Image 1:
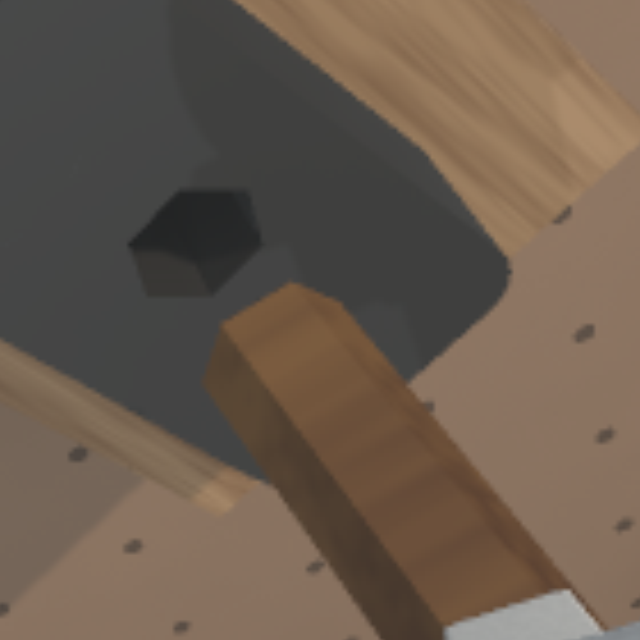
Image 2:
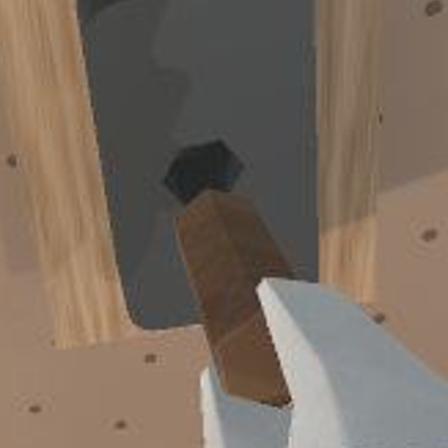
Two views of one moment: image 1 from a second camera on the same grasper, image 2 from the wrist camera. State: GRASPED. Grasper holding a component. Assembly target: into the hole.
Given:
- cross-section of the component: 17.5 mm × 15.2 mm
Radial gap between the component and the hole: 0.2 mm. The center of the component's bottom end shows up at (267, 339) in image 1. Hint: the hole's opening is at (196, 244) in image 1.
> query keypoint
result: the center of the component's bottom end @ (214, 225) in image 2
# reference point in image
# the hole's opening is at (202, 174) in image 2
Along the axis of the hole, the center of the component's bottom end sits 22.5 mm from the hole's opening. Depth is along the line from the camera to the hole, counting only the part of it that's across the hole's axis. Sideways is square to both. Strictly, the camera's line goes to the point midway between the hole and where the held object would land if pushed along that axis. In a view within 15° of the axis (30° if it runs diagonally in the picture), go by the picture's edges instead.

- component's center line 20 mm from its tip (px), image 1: (356, 457)
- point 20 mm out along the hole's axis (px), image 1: (247, 339)
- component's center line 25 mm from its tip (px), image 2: (233, 271)
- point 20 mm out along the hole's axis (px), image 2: (222, 217)
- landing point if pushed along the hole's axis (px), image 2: (193, 177)
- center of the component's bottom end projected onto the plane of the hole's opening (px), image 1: (207, 231)
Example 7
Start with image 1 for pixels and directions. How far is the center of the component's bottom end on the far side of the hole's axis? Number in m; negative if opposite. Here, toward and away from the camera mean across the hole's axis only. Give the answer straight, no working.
-0.001
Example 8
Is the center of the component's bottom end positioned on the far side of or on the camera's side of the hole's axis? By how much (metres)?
0.001 m to the camera's side
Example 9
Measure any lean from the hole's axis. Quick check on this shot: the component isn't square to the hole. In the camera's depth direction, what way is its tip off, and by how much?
Toward the camera, 9°
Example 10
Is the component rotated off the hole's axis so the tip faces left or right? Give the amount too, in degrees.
6 degrees left
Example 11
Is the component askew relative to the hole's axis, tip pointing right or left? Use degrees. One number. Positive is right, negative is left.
-6
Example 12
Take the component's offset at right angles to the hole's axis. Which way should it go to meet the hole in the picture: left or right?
Left
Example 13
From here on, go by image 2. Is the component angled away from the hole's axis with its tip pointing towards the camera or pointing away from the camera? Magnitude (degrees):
11 degrees away
